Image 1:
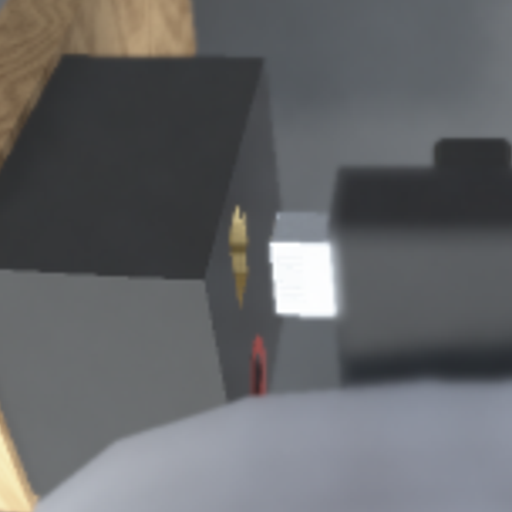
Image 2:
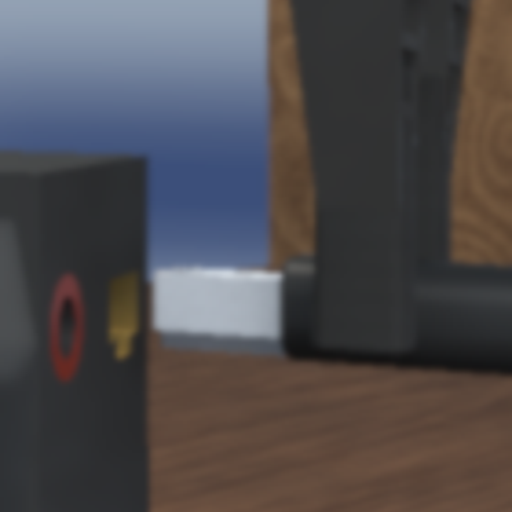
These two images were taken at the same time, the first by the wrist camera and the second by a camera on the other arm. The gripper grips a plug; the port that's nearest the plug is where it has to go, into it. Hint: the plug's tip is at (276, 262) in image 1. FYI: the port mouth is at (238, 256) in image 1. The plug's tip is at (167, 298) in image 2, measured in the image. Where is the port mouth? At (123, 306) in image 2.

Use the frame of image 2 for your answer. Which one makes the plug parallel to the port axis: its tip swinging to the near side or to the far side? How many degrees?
Near side, 1 degree
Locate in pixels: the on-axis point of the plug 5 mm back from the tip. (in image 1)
(314, 264)
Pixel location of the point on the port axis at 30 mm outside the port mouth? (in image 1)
(468, 260)
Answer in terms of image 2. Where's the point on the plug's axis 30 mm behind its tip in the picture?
(429, 314)
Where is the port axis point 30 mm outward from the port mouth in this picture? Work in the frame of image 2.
(382, 322)
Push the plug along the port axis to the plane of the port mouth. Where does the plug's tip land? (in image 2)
(123, 295)
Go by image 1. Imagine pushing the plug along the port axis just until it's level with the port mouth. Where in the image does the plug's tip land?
(237, 261)
